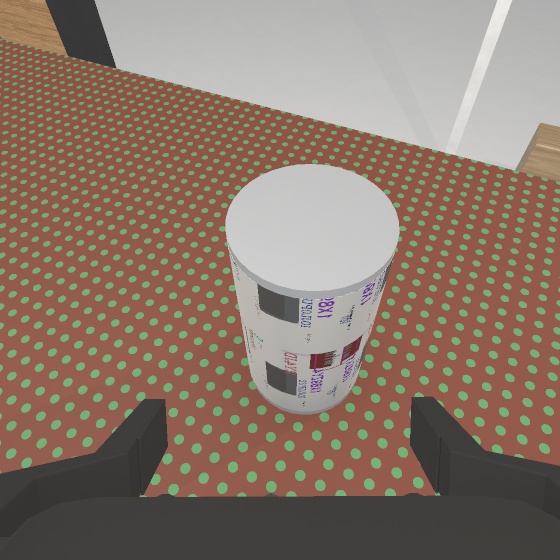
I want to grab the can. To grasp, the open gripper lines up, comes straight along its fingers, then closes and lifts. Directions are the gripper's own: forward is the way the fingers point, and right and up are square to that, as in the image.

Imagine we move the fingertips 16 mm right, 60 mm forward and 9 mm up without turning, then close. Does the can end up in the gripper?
No.

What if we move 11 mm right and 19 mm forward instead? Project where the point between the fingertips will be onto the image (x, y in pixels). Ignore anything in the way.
(320, 393)

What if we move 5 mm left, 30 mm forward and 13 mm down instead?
(274, 416)
